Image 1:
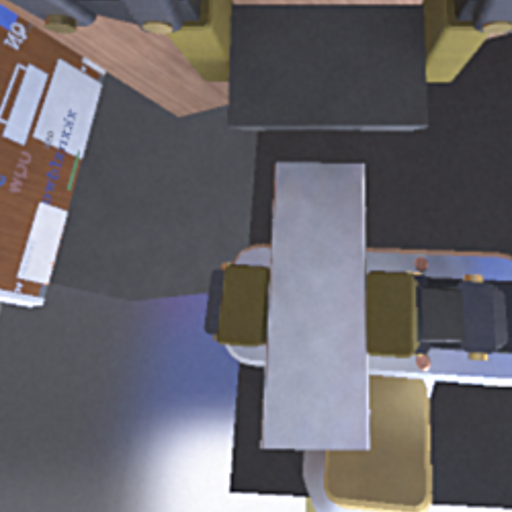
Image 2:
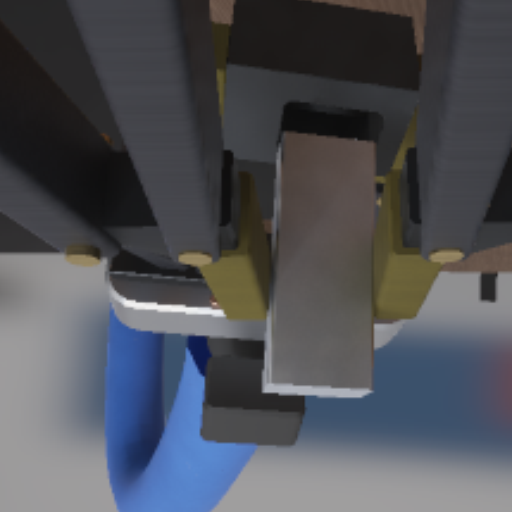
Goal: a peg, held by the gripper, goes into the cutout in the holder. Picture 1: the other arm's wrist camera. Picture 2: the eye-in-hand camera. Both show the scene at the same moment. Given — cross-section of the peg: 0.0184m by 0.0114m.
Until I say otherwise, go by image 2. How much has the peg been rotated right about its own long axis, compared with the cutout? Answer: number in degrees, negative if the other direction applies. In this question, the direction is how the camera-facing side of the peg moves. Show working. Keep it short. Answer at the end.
Across its tip, its midline runs from [279, 145] to [369, 156]
Matched to the cutout, that would run from [279, 145] to [369, 156]
So it's rolled about 0°
Answer: 0

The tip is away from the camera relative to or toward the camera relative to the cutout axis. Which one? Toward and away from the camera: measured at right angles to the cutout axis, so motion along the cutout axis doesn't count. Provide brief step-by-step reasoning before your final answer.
Image 2: tip at [324, 151], cutout at [329, 132]
Image 1: tip at [320, 169], cutout at [312, 128]
Let g be the gap along the axis, d the offset away from image 2's camera, and s the offset to the right in image 2
s ≈ -1.0 mm
In image 2 it looks 3.6 mm out along the axis: 0.69 g + 0.72 d = 3.6
In image 1 it looks 8.8 mm out along the axis: 1.0 g - 0.03 d + 0.01 s = 8.8
Solving: g = 8.7 mm, d = -3.3 mm
Answer: Toward

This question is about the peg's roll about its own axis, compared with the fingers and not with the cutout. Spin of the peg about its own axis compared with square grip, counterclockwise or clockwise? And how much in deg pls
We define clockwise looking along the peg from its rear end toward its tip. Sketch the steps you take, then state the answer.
Across its tip, its midline runs from [279, 145] to [369, 156]
Square in the fingers, that would run from [279, 149] to [370, 152]
So it's rolled about 10° clockwise
Answer: Clockwise, 10°

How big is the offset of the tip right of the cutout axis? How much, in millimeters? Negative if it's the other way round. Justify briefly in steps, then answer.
Tip at [324, 151], cutout at [329, 132]
Gap along the axis ≈ 8.7 mm
Pushed straight in, it lands at [324, 121]
Its miss has a component of 4.9 px left
Scale that way ≈ 4.73 px/mm
Offset = 4.9 / 4.73 = 1.0 mm
Answer: -1.0

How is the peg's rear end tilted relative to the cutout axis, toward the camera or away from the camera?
Away

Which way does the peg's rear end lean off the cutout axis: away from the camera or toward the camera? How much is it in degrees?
Away, 15°

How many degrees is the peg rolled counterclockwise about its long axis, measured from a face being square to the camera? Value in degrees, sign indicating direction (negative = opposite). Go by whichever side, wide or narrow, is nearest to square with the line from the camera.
-9

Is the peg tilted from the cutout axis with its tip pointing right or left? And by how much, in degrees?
Right, 3°

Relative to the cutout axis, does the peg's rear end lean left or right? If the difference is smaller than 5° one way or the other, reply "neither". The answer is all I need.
neither

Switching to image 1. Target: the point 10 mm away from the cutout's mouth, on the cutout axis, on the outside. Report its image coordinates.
[312, 176]

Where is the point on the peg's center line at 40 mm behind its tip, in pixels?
[317, 386]

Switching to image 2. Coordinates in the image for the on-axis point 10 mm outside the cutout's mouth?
[330, 167]

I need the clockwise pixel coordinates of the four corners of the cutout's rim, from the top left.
[285, 100], [386, 114], [369, 161], [276, 149]

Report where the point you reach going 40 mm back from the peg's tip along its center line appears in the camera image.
[317, 345]

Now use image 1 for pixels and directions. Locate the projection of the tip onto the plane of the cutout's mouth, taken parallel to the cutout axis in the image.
[320, 129]
